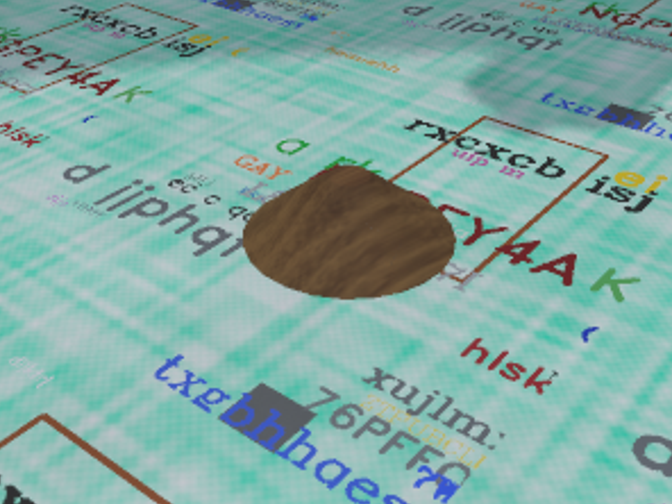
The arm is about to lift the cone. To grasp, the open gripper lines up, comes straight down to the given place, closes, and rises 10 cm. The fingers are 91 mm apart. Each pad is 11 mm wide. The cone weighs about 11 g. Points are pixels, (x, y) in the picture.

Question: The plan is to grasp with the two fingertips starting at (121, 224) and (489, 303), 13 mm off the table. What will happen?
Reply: The fingers miss it, and close on air.
